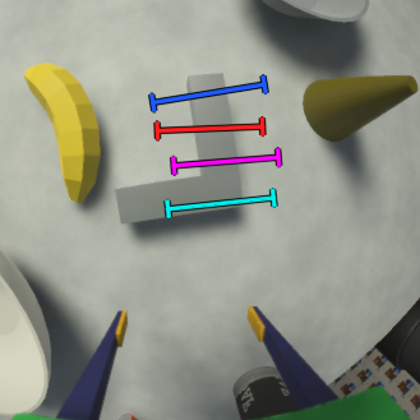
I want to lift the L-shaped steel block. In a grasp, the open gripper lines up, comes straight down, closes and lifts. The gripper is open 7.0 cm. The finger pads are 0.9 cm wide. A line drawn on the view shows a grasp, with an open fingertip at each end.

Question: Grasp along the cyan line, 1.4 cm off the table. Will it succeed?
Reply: No
